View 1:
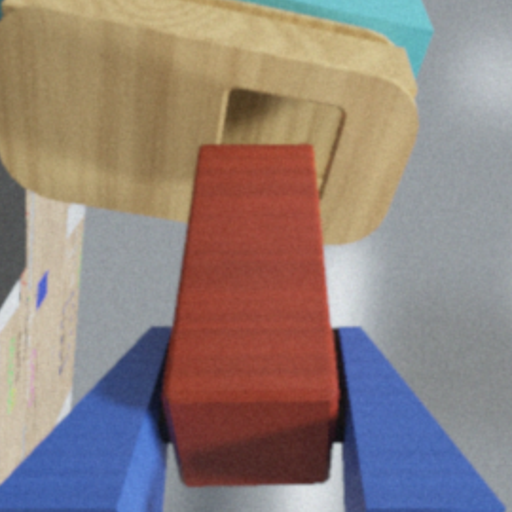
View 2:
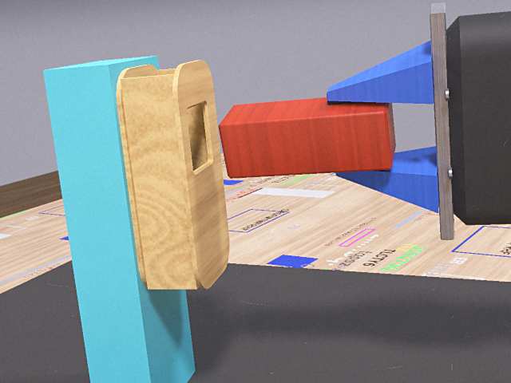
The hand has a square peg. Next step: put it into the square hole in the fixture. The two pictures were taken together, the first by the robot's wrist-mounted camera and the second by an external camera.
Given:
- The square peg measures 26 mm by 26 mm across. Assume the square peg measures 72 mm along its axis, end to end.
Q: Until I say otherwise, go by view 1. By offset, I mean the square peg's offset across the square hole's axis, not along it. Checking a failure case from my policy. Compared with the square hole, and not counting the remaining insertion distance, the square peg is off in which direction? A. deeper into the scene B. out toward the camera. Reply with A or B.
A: A
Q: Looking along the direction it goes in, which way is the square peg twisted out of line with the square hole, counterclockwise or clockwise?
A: It's twisted 12° counterclockwise out of line.
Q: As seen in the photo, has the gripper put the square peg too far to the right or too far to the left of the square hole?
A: It has put it too far to the left.
